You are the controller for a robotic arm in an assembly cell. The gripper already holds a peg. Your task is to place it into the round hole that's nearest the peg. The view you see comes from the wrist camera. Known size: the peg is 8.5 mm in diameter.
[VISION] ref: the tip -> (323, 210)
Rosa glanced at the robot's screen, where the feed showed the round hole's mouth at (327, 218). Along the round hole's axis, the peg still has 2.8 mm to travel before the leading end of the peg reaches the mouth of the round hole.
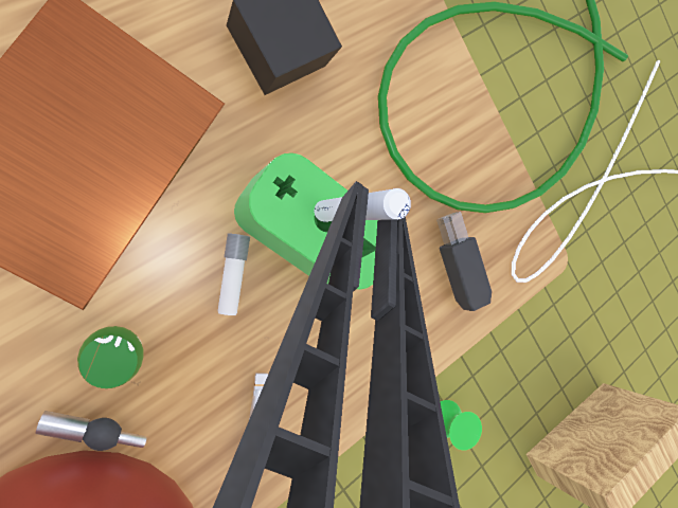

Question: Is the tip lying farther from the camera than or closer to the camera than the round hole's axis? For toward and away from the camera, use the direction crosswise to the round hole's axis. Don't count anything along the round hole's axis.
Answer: closer

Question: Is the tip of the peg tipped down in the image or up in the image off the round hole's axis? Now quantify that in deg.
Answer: up, 3°

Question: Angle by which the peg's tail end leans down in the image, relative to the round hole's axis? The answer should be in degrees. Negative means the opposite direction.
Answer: 3

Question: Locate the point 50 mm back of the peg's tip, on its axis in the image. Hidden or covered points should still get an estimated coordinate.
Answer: (377, 205)

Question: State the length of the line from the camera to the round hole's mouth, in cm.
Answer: 19.3 cm

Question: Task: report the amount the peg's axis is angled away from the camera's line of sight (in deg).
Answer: 19°

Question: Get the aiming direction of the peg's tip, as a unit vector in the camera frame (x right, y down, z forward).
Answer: [-0.35, -0.05, 0.94]

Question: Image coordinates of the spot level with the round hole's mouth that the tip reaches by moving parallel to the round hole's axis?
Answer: (321, 211)
